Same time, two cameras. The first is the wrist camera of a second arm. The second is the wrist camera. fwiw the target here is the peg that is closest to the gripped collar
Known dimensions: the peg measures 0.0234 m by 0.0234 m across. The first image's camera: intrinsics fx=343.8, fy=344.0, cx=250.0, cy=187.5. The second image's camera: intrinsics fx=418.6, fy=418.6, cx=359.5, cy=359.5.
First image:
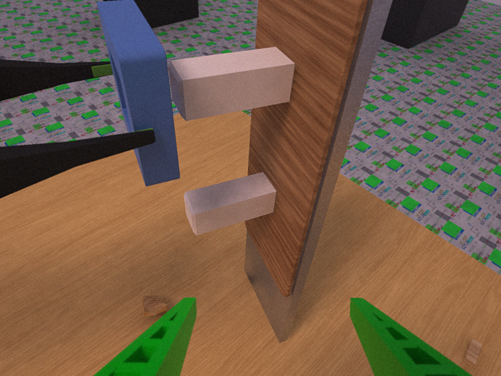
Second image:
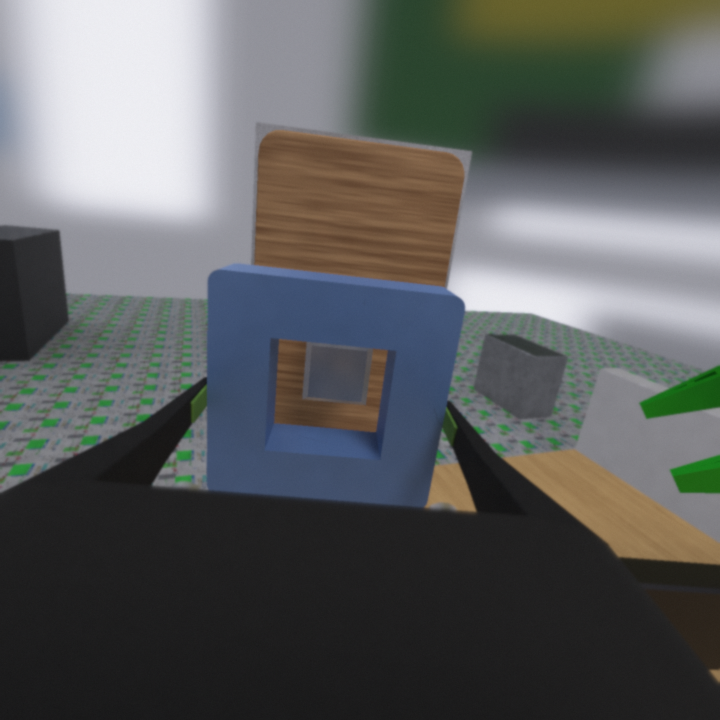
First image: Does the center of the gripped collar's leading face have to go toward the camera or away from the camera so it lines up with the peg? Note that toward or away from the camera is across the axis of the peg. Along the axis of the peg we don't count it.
toward
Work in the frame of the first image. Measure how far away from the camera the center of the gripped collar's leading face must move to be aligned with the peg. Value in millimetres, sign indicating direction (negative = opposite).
-1.4
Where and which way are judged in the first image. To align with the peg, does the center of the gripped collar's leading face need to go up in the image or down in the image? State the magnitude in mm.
down, 1.9 mm
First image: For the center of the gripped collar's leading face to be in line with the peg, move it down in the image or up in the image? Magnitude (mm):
down, 1.9 mm
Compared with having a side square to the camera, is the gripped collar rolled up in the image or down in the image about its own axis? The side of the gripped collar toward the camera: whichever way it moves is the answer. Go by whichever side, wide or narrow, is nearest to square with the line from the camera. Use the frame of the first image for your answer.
down
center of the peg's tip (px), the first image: [174, 91]
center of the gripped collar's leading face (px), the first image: [156, 90]
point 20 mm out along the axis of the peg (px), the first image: [136, 97]
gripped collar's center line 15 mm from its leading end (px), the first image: [127, 94]
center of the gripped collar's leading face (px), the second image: [330, 380]
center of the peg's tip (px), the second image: [337, 374]
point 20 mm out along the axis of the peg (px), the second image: [335, 397]
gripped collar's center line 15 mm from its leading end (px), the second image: [328, 398]
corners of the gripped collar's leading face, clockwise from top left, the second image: [226, 261], [451, 287], [416, 478], [222, 462]
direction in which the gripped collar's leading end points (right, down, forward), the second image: [-0.03, -0.31, 0.95]
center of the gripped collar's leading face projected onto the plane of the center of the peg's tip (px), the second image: [331, 371]
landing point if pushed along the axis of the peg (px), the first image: [173, 87]
